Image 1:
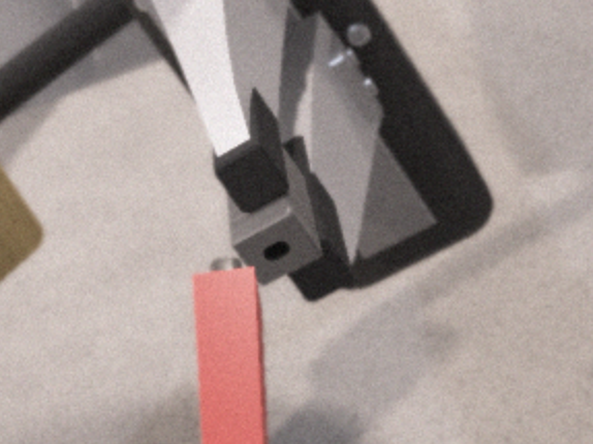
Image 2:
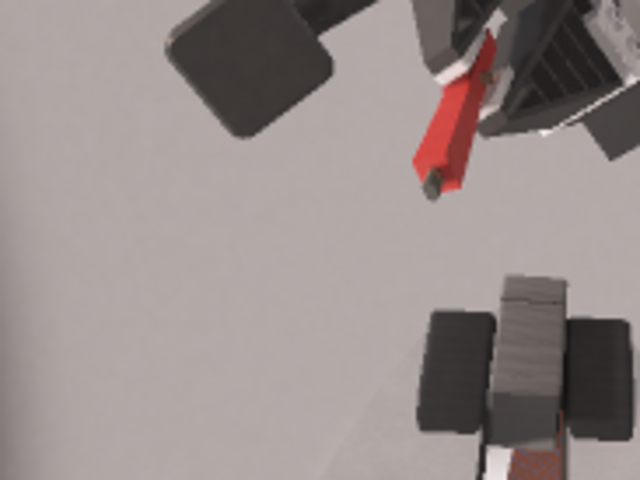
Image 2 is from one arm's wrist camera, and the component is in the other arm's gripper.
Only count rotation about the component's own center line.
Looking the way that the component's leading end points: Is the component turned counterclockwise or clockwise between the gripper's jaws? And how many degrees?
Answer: counterclockwise, 17.0 degrees

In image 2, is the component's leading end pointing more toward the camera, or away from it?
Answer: toward

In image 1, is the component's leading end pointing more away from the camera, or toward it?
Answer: away
